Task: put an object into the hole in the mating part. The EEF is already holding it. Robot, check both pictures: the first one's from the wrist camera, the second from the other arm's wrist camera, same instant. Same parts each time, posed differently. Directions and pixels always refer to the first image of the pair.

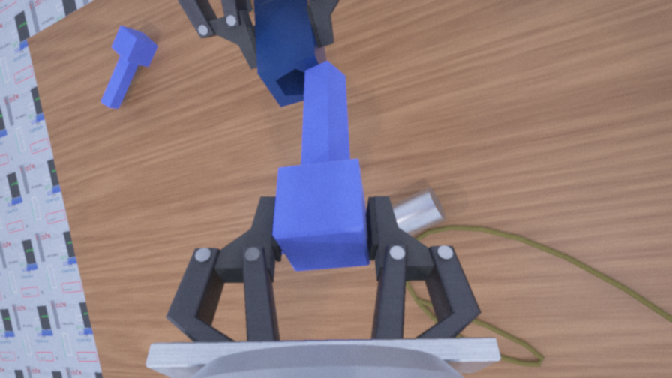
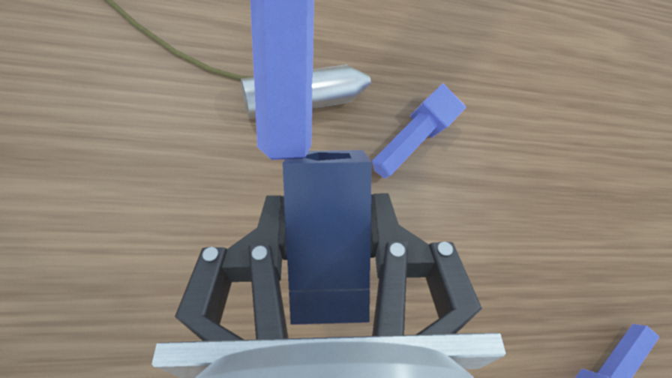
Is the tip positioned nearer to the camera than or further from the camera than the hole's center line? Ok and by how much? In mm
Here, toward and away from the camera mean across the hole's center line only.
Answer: 4.3 mm nearer
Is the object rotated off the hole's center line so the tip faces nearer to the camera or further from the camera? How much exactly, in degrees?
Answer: 10.6° further
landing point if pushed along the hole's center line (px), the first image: (324, 74)

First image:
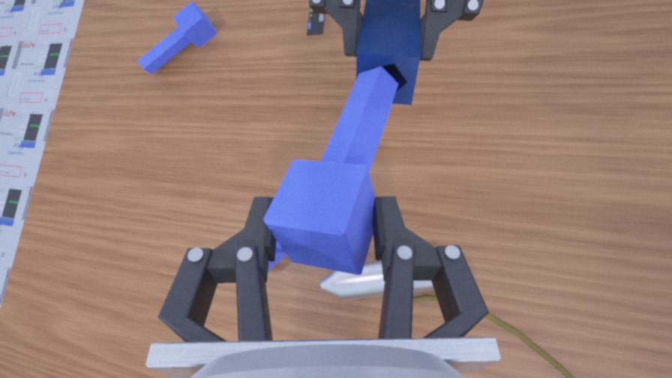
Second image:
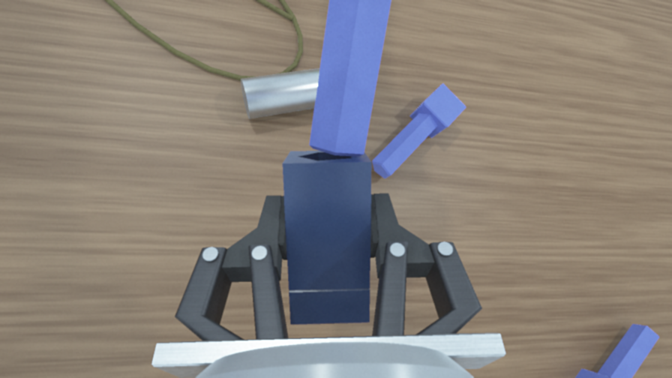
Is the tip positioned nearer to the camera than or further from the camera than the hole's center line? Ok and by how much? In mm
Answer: 0.1 mm further
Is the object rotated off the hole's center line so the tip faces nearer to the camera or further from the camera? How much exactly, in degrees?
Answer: 0.5° further
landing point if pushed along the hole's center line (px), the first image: (378, 80)

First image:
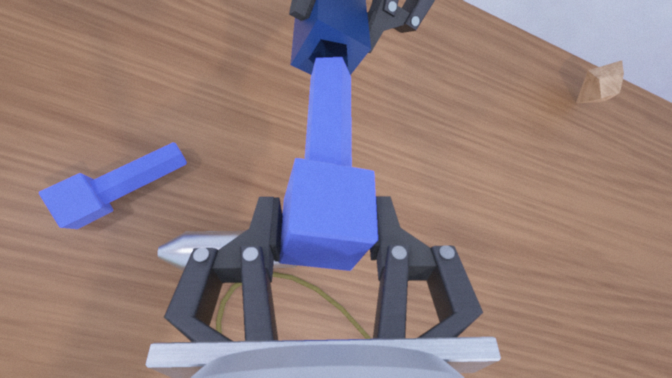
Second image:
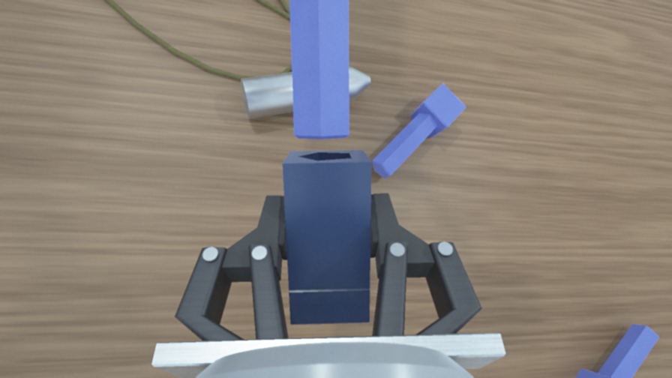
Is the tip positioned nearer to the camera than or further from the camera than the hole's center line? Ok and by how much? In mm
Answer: 2.9 mm further
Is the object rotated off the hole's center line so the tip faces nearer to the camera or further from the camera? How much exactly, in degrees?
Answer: 2.2° nearer
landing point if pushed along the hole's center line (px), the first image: (330, 62)

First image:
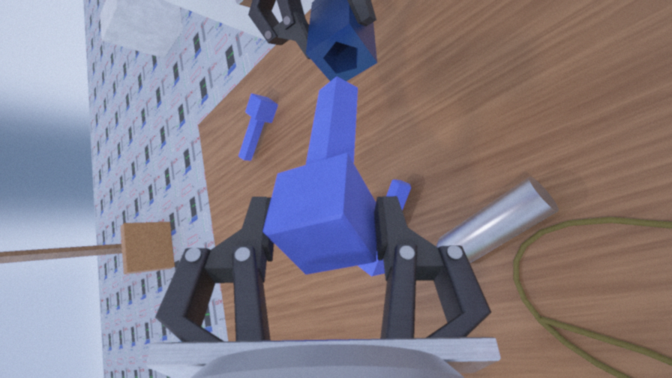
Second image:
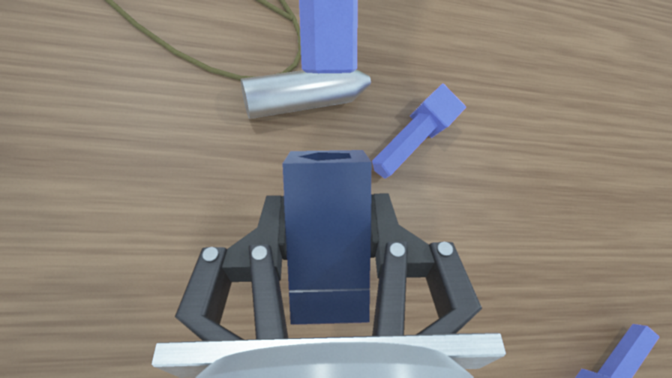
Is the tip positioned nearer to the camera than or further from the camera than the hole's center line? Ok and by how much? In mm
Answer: 1.6 mm further
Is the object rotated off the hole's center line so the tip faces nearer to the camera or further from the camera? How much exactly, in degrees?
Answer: 4.4° further
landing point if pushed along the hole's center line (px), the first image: (339, 60)

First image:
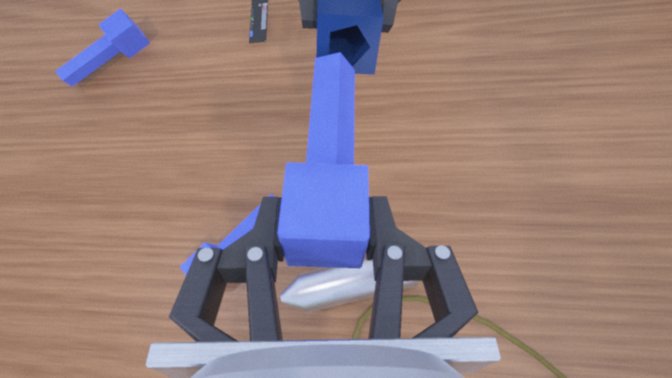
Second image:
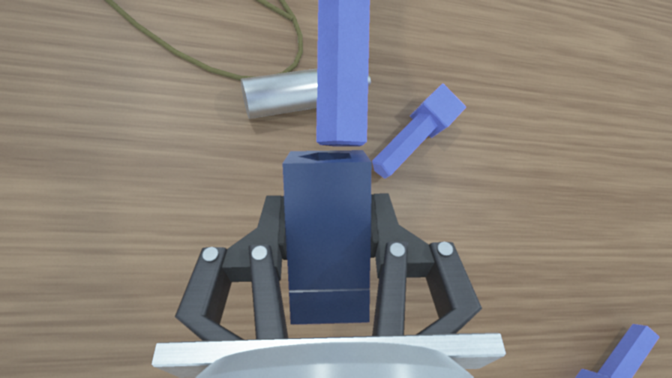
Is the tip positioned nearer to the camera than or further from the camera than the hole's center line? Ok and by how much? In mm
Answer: 8.9 mm further
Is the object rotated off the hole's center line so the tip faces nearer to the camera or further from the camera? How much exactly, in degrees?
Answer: 10.5° nearer
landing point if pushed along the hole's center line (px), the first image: (333, 64)
